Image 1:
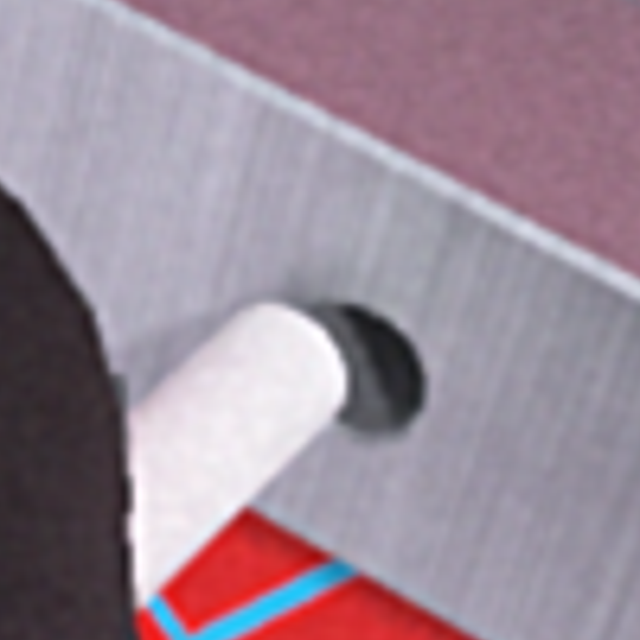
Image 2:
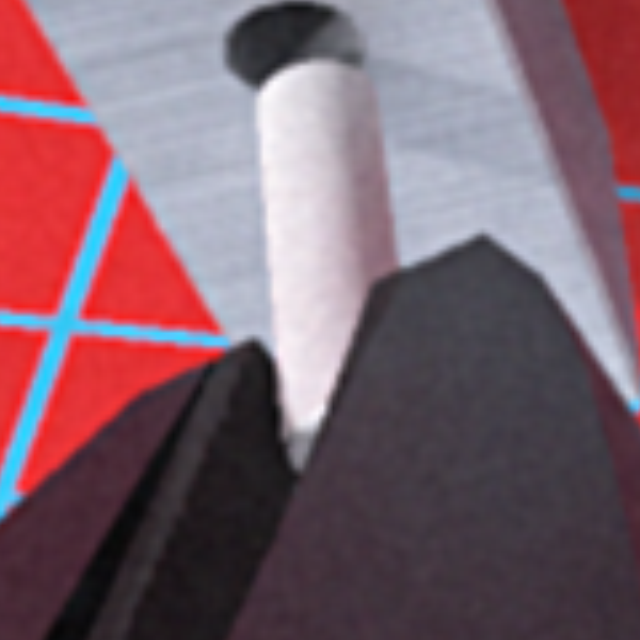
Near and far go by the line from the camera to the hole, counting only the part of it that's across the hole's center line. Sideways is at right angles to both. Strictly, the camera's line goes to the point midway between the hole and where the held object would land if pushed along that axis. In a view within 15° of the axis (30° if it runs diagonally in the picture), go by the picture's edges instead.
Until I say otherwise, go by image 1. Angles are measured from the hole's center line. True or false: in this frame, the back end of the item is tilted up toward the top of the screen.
False
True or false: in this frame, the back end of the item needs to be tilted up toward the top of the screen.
True
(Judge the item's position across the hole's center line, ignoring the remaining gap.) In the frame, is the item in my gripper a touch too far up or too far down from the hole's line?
up
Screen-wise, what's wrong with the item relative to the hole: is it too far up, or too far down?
It's too far up on the screen.
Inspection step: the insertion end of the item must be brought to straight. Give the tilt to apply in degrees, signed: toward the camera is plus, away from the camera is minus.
-2°
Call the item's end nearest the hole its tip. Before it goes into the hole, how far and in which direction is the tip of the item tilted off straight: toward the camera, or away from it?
2° toward the camera
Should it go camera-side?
Yes.
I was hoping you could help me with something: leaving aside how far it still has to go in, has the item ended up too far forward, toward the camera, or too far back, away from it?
back
